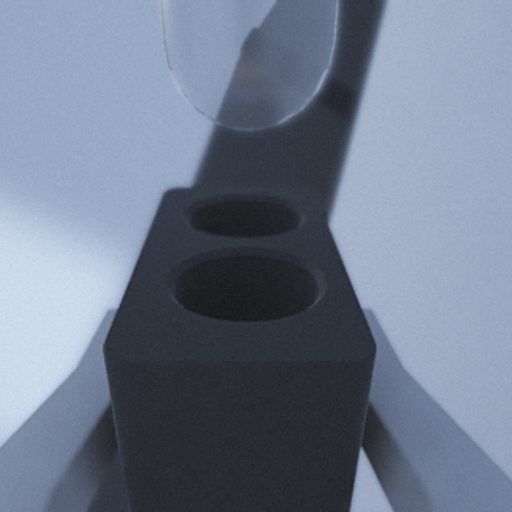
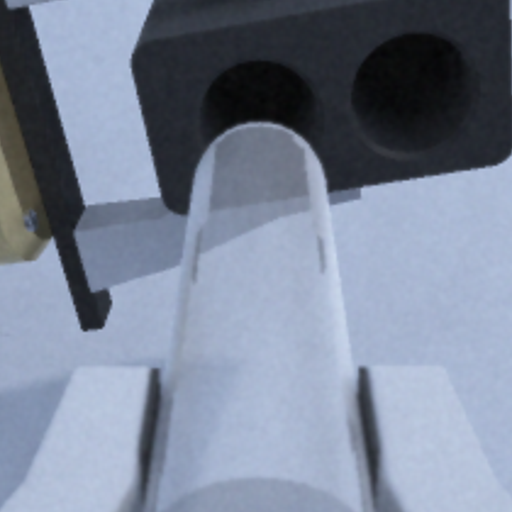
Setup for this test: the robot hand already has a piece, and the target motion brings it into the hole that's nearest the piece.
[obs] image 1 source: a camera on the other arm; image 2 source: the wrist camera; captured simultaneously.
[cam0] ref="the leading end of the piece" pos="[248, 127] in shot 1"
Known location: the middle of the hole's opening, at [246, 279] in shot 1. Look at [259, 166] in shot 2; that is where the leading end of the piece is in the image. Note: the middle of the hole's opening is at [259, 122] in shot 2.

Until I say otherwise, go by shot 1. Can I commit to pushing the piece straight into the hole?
Yes. It's lined up and straight, so push it straight in.
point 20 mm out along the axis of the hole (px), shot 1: [246, 156]
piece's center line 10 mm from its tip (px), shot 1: [248, 49]
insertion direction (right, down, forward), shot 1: [0.00, 0.86, 0.51]
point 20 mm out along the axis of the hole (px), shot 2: [259, 158]
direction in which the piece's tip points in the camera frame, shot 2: [0.01, -0.53, 0.85]
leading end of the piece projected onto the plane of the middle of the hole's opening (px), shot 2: [259, 123]
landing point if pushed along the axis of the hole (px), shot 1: [246, 279]
